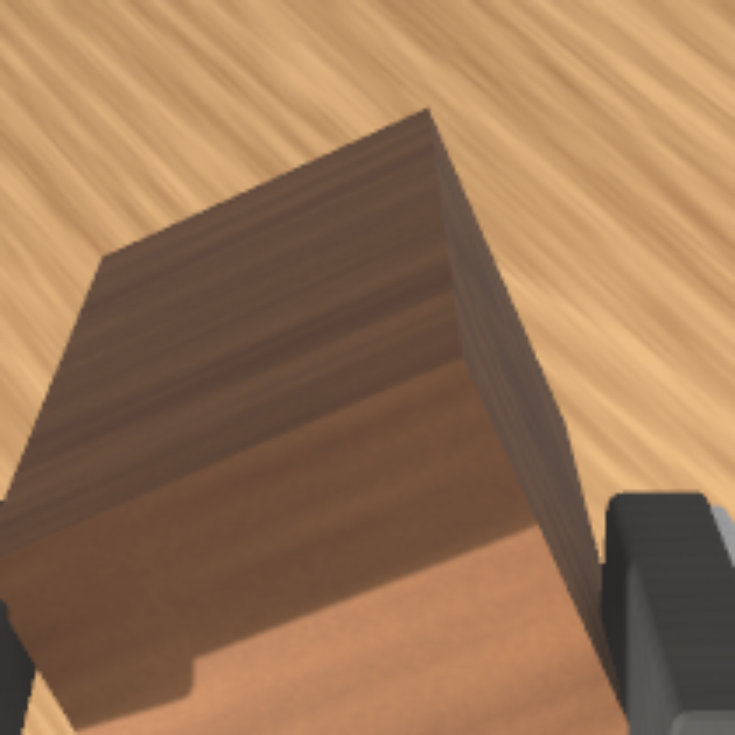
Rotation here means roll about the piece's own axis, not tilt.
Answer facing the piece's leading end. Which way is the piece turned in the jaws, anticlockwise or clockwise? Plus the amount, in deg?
24.2° clockwise

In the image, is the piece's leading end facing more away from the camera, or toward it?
Away

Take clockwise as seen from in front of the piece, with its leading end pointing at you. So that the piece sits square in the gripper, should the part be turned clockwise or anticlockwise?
Anticlockwise
